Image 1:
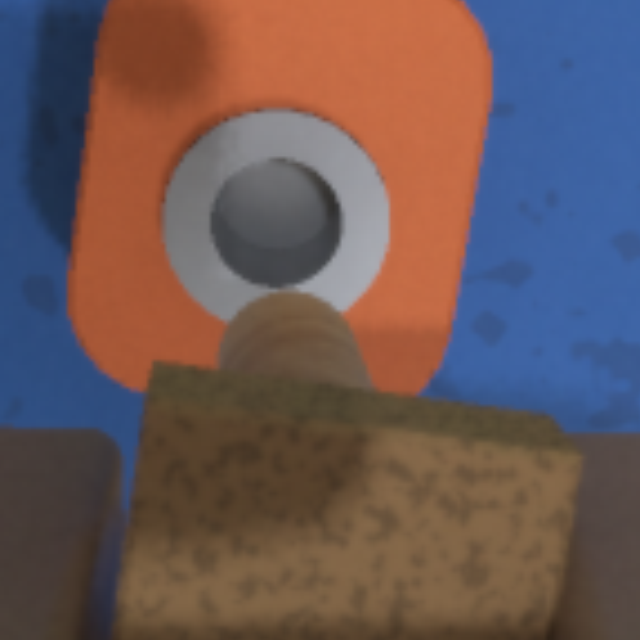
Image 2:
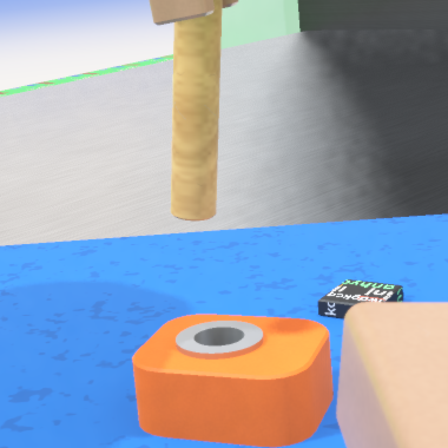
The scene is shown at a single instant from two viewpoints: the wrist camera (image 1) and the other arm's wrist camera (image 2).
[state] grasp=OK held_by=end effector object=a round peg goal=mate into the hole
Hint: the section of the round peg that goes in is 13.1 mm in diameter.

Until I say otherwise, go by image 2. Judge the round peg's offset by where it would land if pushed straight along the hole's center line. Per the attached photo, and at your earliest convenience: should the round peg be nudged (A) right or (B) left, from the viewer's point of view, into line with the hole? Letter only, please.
A
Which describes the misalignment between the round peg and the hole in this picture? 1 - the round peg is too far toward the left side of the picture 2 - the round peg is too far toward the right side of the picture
1
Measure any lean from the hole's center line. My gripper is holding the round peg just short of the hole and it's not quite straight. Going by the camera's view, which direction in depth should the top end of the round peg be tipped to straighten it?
Away from the camera
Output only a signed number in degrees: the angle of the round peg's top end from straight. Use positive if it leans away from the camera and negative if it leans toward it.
-3
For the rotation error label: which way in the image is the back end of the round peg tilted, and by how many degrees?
Right, 6°
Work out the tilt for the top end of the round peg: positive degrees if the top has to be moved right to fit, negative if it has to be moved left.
-6°
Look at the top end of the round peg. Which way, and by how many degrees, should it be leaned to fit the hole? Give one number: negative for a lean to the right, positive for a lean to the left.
+6°
